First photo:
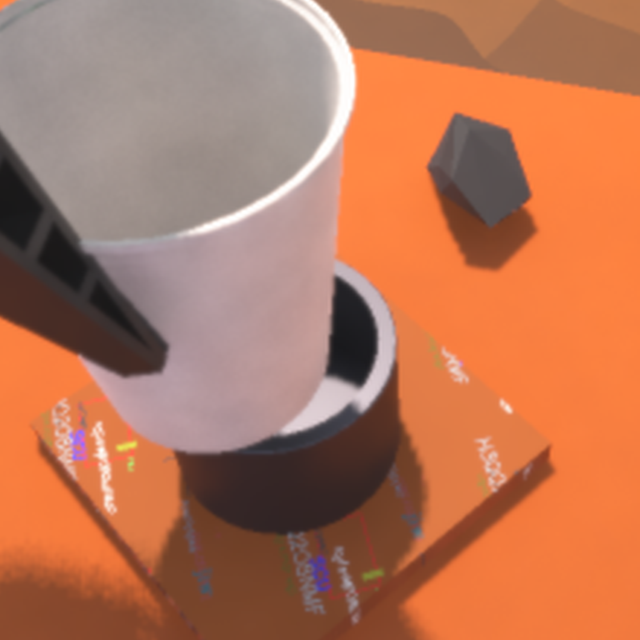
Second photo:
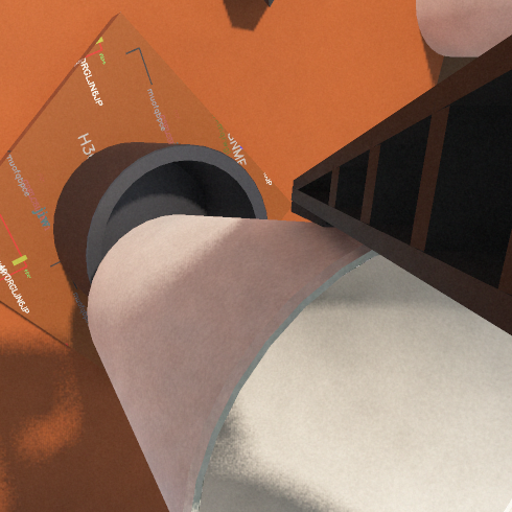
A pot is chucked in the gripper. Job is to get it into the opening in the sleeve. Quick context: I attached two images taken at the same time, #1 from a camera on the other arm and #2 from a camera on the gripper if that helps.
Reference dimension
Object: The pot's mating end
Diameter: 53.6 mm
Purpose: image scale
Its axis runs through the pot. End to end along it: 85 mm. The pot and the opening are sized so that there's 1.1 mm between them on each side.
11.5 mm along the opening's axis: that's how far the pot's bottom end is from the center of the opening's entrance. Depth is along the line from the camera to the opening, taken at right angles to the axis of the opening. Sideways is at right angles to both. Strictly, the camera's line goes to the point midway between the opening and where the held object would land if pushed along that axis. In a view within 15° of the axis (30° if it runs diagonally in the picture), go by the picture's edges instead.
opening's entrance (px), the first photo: (271, 343)
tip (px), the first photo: (217, 356)
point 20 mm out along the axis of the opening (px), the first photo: (261, 295)
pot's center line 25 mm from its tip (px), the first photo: (200, 292)
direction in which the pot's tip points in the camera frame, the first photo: [-0.01, 0.60, 0.80]
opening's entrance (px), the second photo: (183, 249)
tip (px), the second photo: (172, 303)
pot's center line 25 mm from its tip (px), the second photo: (213, 331)
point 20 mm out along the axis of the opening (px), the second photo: (215, 263)
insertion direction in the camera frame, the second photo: [-0.35, -0.28, 0.89]
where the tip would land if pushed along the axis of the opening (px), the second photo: (156, 292)
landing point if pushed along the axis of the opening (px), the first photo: (224, 383)

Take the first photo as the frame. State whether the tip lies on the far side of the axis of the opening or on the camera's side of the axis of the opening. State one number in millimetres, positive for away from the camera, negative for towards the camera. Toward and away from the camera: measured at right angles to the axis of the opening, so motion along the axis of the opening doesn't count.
-8.8

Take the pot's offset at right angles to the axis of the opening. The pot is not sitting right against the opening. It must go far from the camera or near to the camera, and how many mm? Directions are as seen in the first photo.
Far from the camera, by 8.8 mm.

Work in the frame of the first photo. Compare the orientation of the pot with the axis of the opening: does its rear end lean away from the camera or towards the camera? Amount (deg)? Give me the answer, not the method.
0°

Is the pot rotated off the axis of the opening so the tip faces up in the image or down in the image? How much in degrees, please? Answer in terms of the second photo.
0°

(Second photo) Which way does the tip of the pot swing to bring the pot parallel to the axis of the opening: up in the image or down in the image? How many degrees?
0°
